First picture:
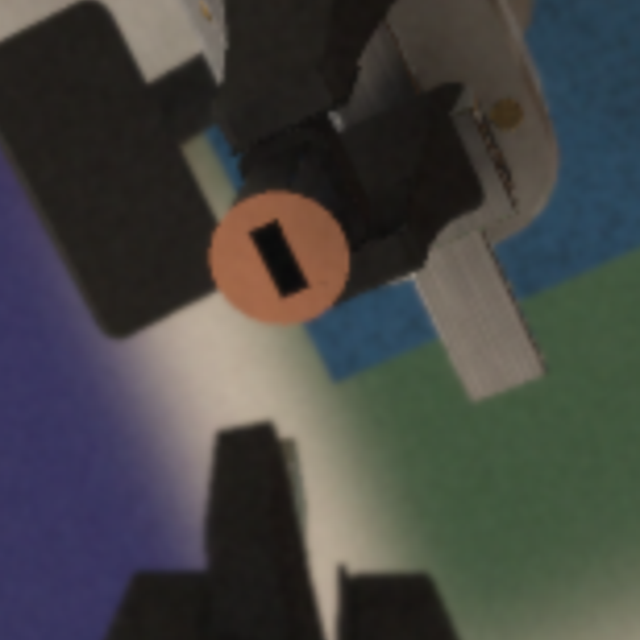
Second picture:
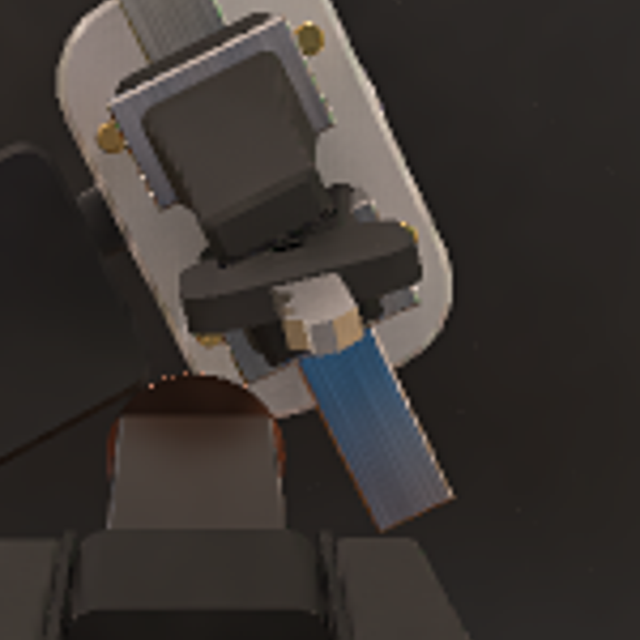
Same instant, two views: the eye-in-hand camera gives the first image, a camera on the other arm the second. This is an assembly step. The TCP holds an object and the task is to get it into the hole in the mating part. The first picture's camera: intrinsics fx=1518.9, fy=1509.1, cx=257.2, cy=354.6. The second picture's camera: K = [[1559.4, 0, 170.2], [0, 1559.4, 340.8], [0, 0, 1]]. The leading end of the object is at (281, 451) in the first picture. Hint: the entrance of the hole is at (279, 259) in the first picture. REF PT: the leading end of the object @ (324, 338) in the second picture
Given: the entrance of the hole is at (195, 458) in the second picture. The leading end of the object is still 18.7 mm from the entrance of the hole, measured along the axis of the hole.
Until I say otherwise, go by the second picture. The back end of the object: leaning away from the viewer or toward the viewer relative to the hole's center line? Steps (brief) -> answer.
Tip at (324, 338)
30 mm back along its center line: (298, 279)
If it were straight, that would be at (299, 244)
The difference has a component of 33.9 px away from the viewer
At about 9.54 px/mm, that's 33.9 / 9.54 = 3.6 mm
Its back end leans asin(3.6 / 30) = 7° that way, so its tip points toward the viewer
=> away
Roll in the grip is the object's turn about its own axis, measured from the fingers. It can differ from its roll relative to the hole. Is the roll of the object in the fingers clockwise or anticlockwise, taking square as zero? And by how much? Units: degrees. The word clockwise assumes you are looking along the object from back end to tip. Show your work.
Across its tip, its midline runs from (311, 341) to (336, 335)
Square in the fingers, that would run from (312, 343) to (335, 333)
So it's rolled about 13° anticlockwise
=> anticlockwise, 13 degrees
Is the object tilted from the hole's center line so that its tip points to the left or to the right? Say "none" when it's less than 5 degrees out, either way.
none
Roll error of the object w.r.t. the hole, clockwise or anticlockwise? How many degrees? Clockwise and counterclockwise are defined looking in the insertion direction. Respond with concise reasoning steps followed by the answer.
Across its tip, its midline runs from (311, 341) to (336, 335)
Matched to the hole, that would run from (311, 338) to (336, 338)
So it's rolled about 14° clockwise
=> clockwise, 14 degrees
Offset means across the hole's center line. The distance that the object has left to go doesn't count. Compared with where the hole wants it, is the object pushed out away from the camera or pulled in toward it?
Pulled in
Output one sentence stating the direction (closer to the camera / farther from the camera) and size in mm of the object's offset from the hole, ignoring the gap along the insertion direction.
The object is 1.3 mm closer to the camera.
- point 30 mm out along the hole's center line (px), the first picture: (235, 379)
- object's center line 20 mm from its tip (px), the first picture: (281, 554)
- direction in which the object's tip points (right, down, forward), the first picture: [0.01, -0.30, 0.95]
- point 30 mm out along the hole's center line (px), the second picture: (194, 328)
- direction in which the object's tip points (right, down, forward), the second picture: [-0.01, 0.20, -0.98]
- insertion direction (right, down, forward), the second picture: [-0.01, 0.32, -0.95]
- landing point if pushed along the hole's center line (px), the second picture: (345, 422)
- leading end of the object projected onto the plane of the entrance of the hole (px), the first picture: (302, 369)
